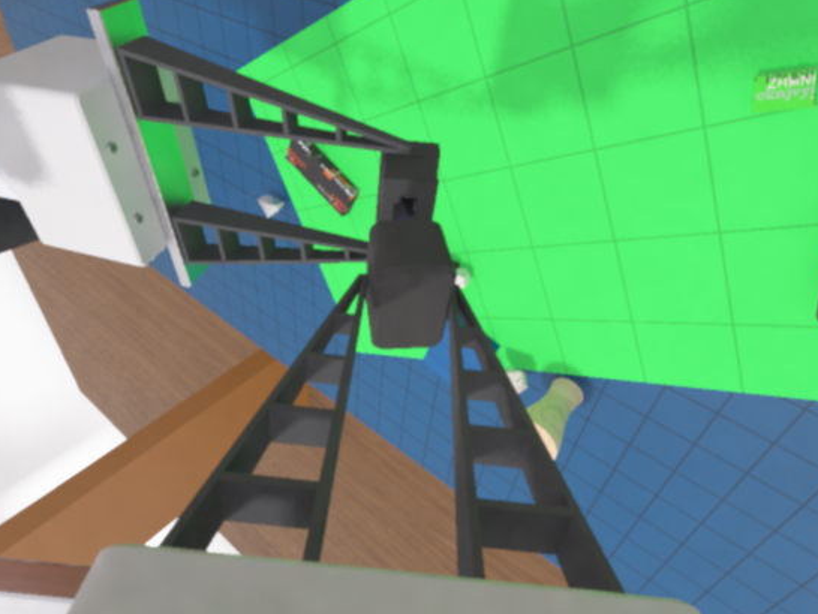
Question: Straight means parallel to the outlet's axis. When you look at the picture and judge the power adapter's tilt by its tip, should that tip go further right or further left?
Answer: The tip should go further right.
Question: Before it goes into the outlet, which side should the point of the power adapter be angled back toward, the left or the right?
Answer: It should be angled back toward the right.
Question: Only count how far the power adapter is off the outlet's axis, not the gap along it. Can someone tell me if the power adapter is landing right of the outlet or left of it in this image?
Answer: It's landing left of it.
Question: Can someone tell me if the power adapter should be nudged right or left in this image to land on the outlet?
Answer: It should be nudged right.
